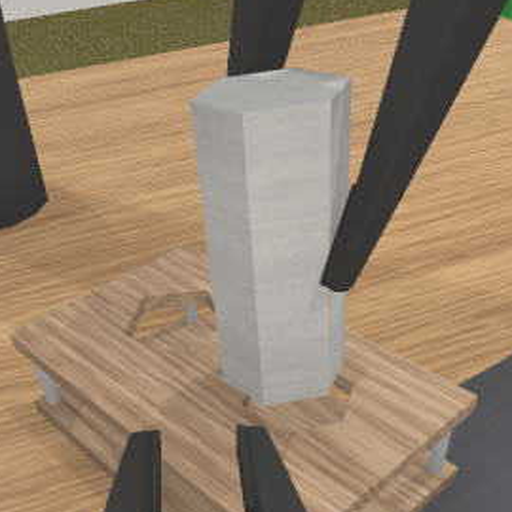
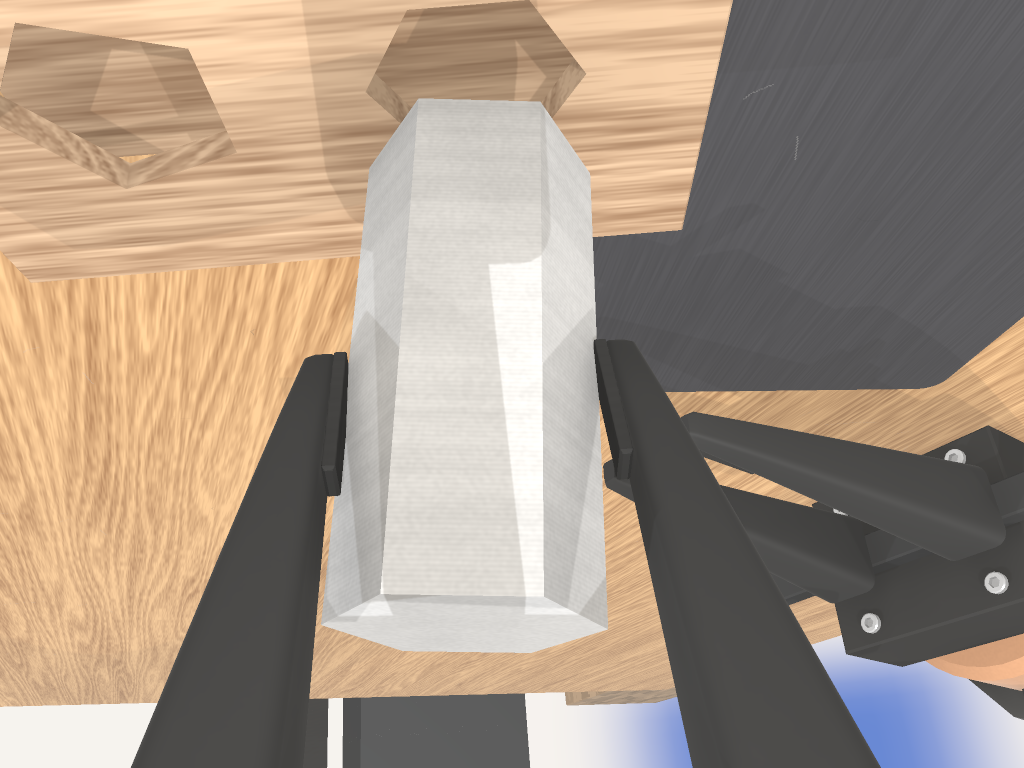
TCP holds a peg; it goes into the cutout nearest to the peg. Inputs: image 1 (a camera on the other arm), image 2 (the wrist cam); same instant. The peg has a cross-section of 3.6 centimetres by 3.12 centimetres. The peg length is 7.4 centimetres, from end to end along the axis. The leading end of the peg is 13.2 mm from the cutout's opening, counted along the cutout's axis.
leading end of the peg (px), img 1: [283, 368]
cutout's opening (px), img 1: [298, 393]
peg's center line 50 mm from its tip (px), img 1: [276, 197]
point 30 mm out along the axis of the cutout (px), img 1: [299, 312]
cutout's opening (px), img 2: [475, 82]
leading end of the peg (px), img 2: [480, 170]
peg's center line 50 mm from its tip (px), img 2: [470, 453]
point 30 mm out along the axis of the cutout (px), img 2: [486, 234]
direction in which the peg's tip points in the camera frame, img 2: [0.01, -0.89, 0.46]
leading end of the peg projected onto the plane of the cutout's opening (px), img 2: [475, 108]
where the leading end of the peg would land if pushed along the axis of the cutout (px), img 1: [283, 402]

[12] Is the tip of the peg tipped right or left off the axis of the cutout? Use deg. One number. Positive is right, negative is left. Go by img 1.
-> 2

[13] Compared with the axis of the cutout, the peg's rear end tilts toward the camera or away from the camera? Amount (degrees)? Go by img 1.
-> away, 4 degrees

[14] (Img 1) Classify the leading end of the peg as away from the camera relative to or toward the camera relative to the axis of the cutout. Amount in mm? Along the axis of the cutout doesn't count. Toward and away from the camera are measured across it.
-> toward, 4.0 mm

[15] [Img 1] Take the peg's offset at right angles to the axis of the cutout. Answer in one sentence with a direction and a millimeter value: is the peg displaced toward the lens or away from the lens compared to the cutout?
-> It is displaced 4.0 mm toward the lens.

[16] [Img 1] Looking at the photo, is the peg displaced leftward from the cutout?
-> Yes

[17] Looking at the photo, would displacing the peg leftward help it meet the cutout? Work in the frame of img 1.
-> No

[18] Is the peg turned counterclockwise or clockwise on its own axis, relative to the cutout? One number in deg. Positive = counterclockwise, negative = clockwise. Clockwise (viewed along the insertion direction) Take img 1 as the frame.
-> -4
